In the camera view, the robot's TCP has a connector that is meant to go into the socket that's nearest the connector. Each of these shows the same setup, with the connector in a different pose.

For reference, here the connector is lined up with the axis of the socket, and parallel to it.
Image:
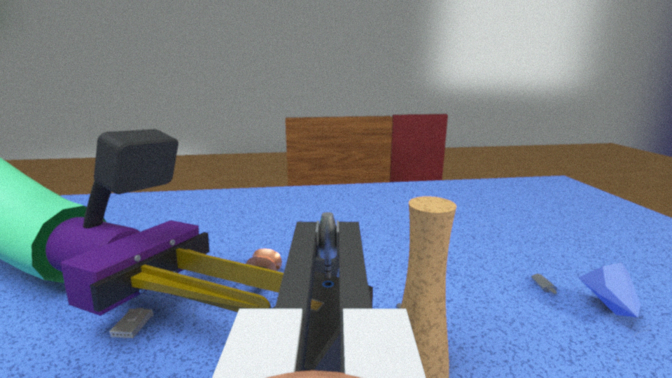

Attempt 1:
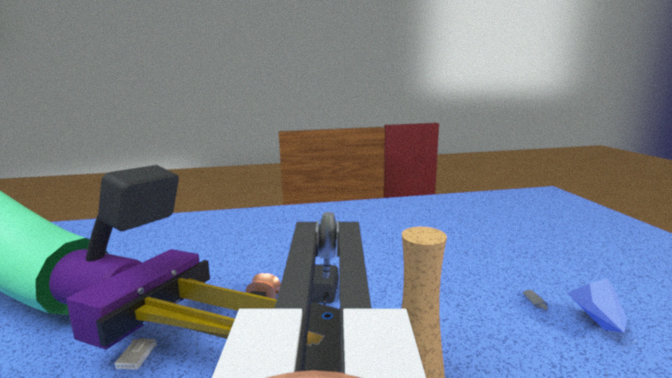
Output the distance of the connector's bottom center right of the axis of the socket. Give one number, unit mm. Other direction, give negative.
0

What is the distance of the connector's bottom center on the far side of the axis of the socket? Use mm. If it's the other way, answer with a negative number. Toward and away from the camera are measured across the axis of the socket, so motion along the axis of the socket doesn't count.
-4

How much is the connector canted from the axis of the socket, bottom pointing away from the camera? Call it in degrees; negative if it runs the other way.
1

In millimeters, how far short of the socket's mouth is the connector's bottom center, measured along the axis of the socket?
28 mm

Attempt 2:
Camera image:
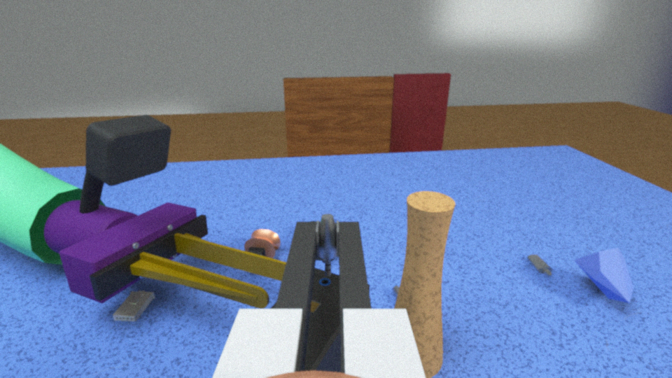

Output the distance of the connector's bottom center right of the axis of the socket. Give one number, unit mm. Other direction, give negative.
2

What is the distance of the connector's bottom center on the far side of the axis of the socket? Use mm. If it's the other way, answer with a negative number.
2

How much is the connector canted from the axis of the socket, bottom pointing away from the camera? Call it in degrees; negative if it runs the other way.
0

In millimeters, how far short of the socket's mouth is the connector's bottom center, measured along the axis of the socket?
3 mm
